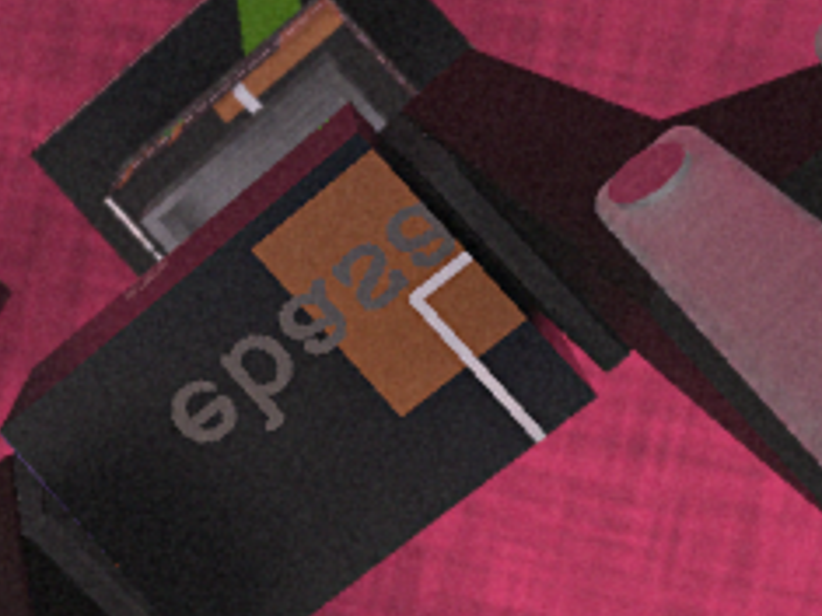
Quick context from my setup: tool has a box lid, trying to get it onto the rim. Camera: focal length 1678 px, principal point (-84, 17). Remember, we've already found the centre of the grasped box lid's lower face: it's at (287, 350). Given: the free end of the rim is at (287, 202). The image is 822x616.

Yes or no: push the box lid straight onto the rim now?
Yes. It's lined up and straight, so slide it straight on.
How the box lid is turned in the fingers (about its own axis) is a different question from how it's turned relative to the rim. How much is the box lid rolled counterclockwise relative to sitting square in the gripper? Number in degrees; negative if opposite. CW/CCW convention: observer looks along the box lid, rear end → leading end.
-1
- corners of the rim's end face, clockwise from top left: (140, 221), (328, 60), (441, 183), (247, 341)
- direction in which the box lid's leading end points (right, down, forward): [0.22, -0.09, 0.97]
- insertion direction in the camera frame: [0.21, -0.09, 0.97]
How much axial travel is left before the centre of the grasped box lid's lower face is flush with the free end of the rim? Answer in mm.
Unclear when looking along the axis: about 46 to 67 mm. A side view would help.
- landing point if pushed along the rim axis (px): (285, 202)
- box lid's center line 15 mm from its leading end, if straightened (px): (287, 408)
